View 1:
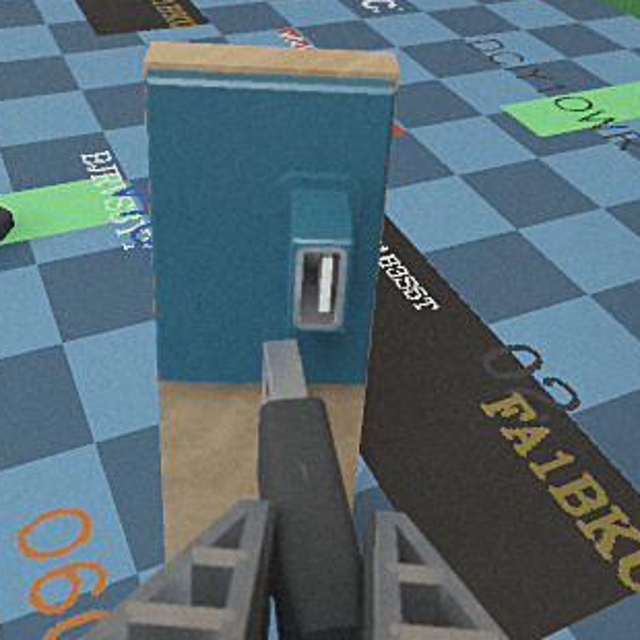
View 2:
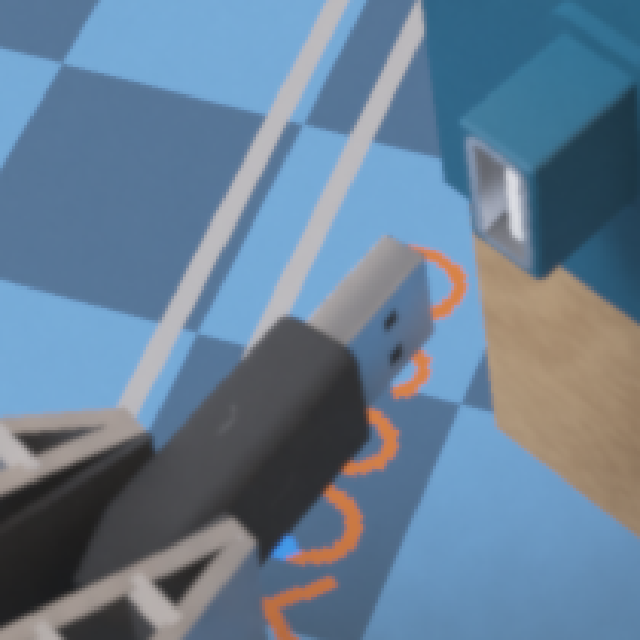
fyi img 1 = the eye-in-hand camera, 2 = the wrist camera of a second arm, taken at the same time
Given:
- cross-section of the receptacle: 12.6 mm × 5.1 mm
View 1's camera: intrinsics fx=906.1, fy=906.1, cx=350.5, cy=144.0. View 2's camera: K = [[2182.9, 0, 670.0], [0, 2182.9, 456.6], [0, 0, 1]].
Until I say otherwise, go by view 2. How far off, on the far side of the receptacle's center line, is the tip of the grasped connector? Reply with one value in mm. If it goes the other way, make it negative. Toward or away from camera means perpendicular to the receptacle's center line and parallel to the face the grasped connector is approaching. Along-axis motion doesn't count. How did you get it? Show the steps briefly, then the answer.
View 2: tip at [411, 282], receptacle at [500, 204]
View 1: tip at [278, 373], receptacle at [319, 288]
Let g be the gap along the axis, d the offset away from view 2's camera, and s the offset downward in view 2
s ≈ 0.0 mm
In view 2 it looks 10.6 mm out along the axis: 0.91 g + 0.41 d = 10.6
In view 1 it looks -6.0 mm across the axis (right is positive): -0.56 d + 0.83 s = -6.0
Solving: g = 6.8 mm, d = 10.7 mm
So: +10.7
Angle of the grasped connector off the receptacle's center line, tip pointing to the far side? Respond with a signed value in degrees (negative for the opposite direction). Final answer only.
+5
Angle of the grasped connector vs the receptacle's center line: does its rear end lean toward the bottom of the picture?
yes
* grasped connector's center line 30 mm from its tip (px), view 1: [312, 563]
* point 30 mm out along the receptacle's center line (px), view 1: [324, 459]
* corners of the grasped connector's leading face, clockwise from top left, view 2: [384, 230], [426, 253], [436, 332], [396, 310]
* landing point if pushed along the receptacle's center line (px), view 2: [464, 236]
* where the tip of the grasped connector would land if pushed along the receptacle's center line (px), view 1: [279, 339]
